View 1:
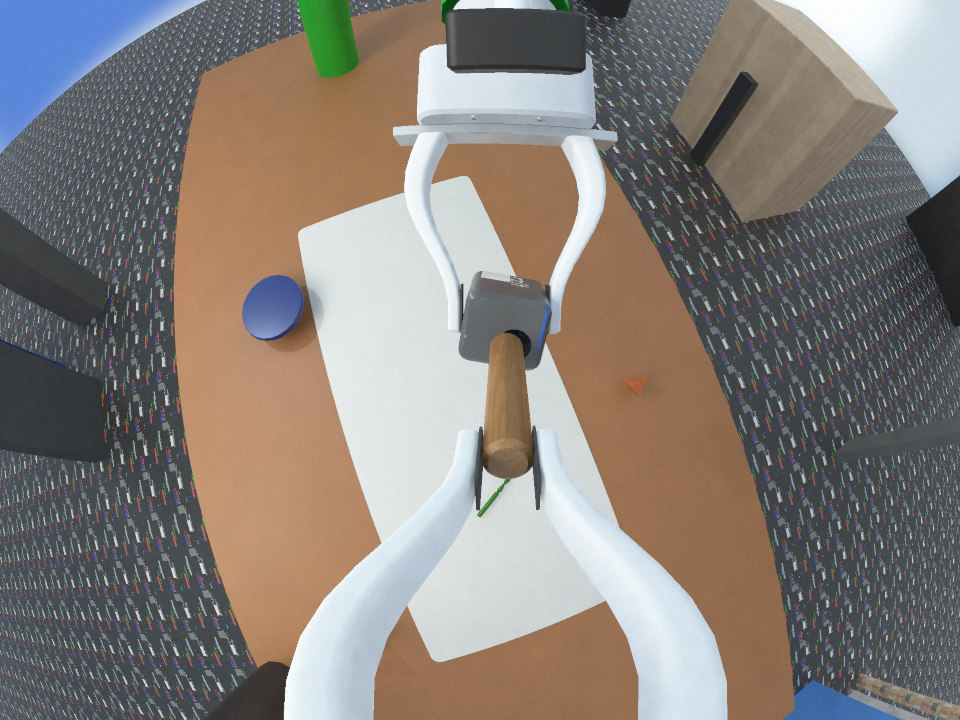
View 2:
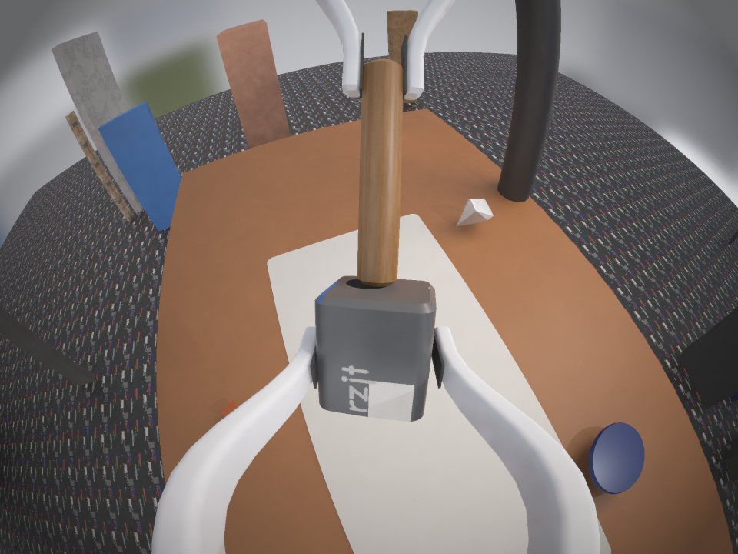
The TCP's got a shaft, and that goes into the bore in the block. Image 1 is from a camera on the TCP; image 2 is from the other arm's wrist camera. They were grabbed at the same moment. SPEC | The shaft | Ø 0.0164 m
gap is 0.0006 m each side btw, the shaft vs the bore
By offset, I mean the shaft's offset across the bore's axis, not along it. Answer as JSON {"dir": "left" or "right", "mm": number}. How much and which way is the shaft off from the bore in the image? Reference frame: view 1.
{"dir": "left", "mm": 3.9}
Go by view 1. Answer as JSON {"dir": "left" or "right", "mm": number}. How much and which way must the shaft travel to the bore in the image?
{"dir": "right", "mm": 3.9}
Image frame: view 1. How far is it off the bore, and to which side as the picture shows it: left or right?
3.9 mm to the left
